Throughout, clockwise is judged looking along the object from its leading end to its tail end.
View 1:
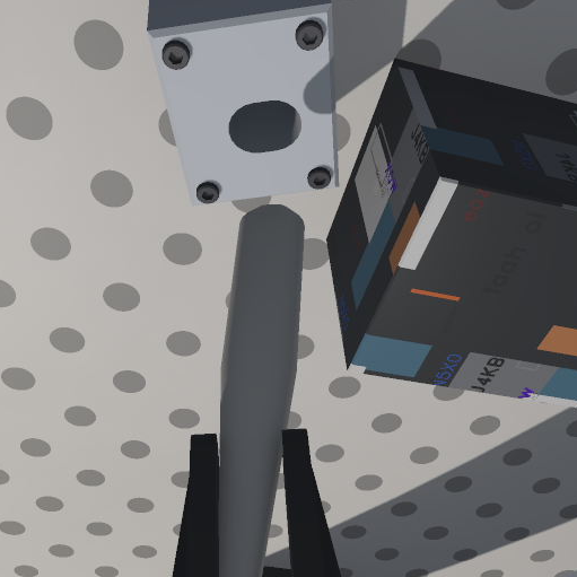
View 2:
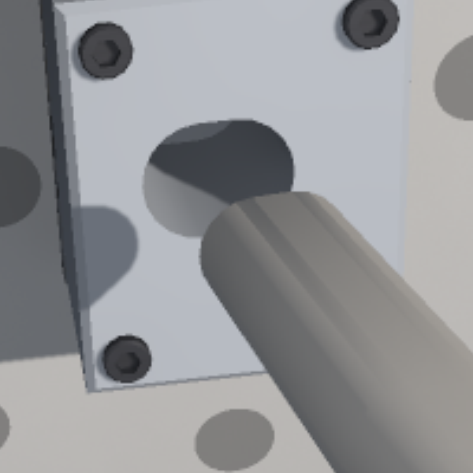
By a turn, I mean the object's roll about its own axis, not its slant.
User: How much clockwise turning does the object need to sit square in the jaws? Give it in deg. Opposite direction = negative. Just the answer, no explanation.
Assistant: -5
